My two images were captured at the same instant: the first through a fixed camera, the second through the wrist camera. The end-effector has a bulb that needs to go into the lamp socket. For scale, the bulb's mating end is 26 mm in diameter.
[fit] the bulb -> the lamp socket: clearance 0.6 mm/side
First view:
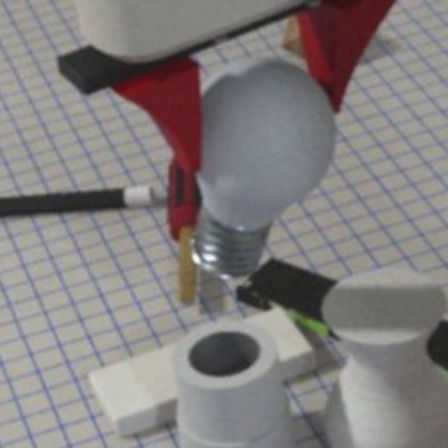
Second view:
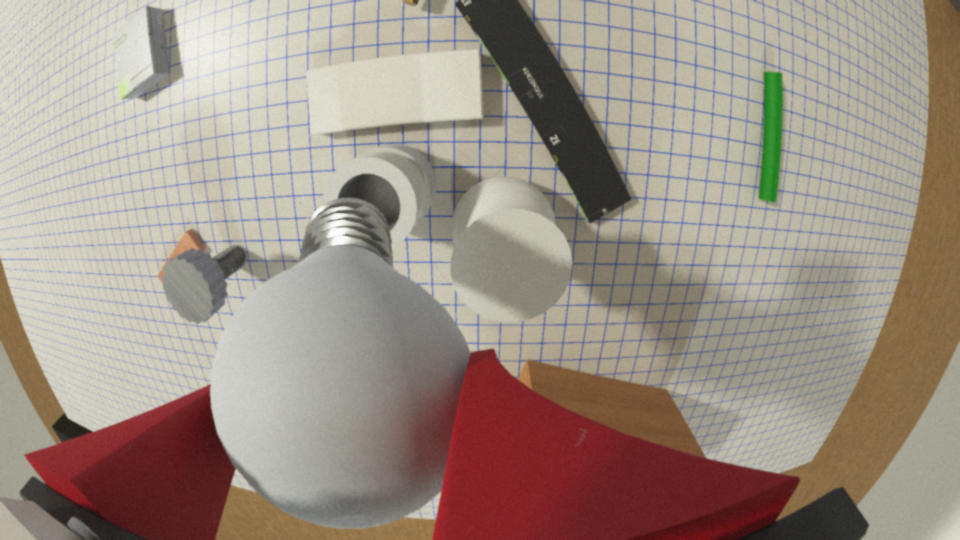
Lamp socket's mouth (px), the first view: (224, 353)
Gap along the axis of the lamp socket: 42 mm
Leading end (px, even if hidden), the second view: (348, 234)
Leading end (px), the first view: (224, 255)
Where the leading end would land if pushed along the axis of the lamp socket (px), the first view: (238, 347)
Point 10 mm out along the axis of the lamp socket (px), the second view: (360, 212)
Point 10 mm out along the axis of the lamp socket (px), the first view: (221, 332)
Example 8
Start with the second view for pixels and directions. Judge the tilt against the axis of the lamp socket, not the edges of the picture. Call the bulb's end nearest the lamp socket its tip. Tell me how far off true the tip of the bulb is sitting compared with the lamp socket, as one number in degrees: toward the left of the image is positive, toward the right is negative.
15°
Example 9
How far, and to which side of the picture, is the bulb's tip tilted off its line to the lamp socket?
15° to the left
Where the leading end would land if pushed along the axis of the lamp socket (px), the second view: (382, 203)
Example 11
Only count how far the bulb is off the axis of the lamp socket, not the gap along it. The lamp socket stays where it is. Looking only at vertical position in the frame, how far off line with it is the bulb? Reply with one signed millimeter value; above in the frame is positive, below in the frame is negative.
+1 mm
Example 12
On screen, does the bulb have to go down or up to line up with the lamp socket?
Down
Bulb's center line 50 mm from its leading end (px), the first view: (256, 149)
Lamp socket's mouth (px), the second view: (367, 206)
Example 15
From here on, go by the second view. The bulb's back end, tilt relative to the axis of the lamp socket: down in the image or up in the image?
Down
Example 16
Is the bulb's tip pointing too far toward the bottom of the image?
No
